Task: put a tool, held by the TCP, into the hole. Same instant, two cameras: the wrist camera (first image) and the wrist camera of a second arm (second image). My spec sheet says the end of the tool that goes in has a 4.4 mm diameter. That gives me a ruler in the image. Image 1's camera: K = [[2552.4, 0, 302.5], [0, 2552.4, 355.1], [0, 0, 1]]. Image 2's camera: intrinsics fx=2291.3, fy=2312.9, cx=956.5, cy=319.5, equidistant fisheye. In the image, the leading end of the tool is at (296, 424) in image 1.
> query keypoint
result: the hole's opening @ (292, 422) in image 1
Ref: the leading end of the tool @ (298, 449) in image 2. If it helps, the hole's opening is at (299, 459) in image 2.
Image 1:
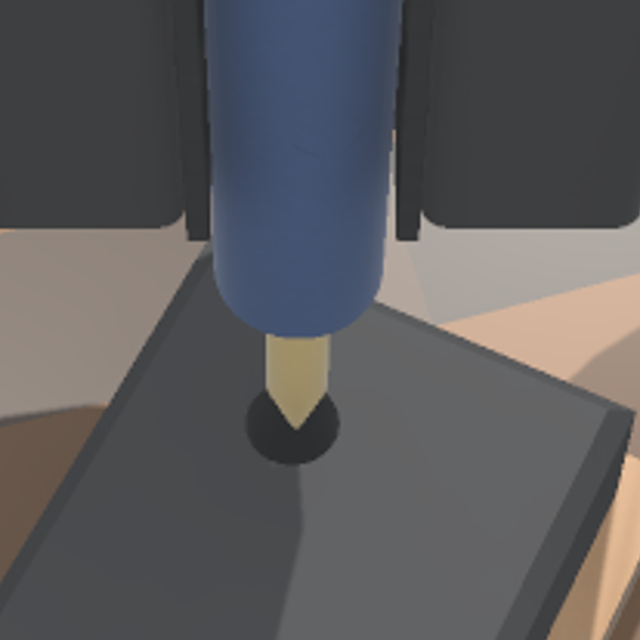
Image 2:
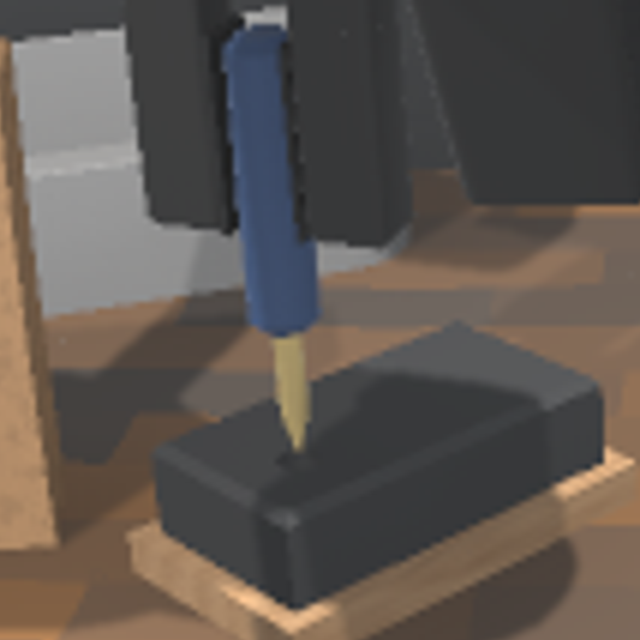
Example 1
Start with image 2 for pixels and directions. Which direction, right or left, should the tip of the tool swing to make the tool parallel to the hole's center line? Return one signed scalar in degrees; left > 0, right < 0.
1

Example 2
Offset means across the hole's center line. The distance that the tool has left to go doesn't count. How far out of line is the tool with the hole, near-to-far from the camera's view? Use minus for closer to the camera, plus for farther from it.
+1 mm

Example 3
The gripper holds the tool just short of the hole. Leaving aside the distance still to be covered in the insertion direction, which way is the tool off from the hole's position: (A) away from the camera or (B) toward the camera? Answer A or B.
A

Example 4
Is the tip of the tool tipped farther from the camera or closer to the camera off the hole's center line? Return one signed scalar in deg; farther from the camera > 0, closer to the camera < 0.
0

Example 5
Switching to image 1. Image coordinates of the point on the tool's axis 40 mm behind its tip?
(301, 105)

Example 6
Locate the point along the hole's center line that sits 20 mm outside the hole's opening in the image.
(291, 281)

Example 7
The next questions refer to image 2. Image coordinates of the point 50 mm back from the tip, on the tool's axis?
(269, 132)

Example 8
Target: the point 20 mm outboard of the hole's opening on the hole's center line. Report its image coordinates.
(287, 336)

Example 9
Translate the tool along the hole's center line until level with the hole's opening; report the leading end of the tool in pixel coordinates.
(299, 456)

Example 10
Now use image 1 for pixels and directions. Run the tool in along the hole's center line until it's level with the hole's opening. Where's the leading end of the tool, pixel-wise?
(296, 431)
